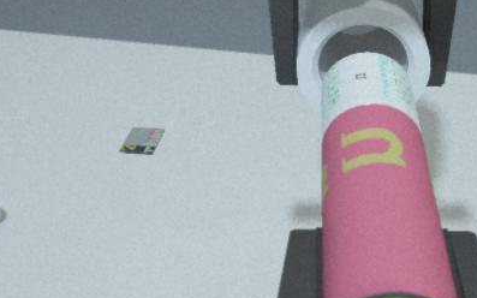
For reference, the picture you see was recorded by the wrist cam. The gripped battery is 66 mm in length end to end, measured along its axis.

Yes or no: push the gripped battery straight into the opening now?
Yes. It's lined up and straight, so slide it straight in.
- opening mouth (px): (363, 68)
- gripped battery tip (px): (366, 91)
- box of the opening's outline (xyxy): [318, 27, 408, 107]
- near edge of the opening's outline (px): (359, 27)
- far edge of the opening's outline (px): (367, 107)
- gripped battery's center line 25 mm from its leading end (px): (374, 164)
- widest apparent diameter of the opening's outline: 91 px
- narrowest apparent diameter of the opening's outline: 80 px
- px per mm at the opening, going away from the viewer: 4.2
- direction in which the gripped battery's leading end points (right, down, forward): [0.01, -0.38, 0.92]

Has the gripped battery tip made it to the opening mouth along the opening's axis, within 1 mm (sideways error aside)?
no
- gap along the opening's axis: 10 mm
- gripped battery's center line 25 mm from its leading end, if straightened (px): (374, 164)
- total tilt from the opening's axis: 0°
